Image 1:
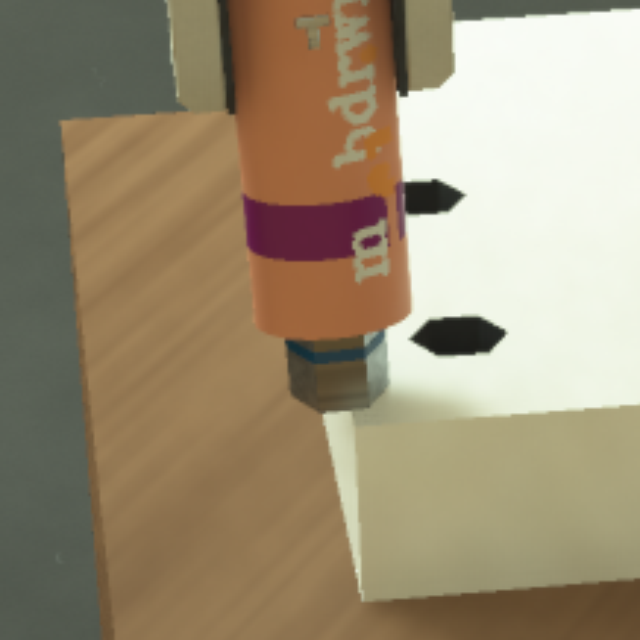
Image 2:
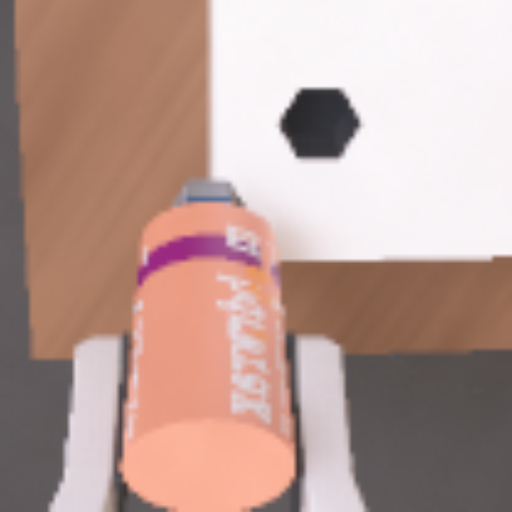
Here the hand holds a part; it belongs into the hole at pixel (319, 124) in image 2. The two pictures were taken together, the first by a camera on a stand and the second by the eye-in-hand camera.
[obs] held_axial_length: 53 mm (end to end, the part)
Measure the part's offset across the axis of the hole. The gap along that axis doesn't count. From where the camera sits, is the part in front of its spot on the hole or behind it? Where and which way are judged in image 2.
behind
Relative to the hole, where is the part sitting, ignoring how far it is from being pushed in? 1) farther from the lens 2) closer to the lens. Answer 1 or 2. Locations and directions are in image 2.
1
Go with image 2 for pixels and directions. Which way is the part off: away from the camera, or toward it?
away
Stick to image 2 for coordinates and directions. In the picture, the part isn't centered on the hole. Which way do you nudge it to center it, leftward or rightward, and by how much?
Rightward, 14.4 mm
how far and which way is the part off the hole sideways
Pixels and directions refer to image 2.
14.4 mm left
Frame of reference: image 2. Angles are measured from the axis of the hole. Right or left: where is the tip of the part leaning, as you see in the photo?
right
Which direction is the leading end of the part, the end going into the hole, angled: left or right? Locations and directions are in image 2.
right
